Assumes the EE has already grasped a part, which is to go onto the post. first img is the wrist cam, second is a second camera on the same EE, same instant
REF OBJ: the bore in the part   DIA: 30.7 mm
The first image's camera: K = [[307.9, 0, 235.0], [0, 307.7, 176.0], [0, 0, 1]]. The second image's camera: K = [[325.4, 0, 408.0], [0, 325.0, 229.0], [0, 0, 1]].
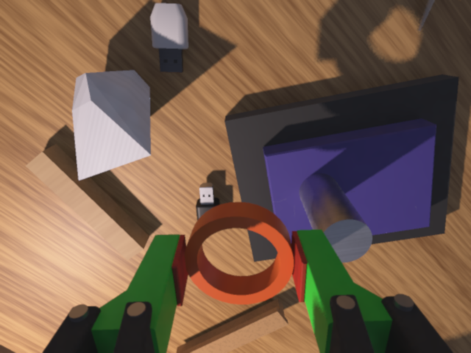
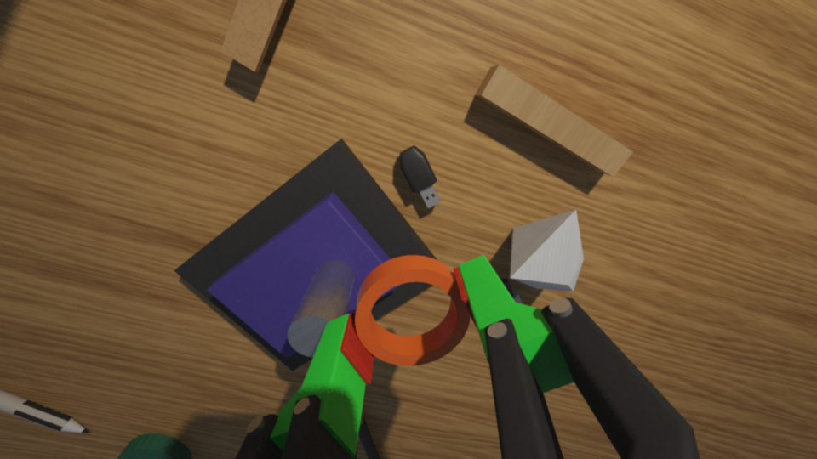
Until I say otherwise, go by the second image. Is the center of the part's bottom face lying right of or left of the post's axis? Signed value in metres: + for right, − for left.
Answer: 0.0350
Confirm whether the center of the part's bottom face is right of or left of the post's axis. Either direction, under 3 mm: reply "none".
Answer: right
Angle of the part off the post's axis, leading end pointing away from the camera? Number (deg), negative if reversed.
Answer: 3
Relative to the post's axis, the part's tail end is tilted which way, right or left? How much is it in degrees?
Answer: 3° right
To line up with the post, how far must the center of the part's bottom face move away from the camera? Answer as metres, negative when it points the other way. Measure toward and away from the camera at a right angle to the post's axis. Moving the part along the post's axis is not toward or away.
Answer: 0.0253
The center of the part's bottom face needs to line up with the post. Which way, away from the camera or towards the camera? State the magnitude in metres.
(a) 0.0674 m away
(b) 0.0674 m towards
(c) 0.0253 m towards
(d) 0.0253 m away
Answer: d
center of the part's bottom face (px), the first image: (240, 245)
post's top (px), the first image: (345, 241)
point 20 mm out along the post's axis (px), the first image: (364, 275)
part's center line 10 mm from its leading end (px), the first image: (238, 262)
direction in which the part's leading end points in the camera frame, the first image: [0.08, -0.40, 0.91]
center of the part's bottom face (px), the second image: (410, 303)
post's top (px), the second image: (313, 337)
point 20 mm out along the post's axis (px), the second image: (300, 377)
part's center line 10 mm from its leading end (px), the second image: (413, 319)
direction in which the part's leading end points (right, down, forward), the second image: [-0.09, -0.36, 0.93]
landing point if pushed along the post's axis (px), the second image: (410, 298)
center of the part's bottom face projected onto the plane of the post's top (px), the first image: (240, 241)
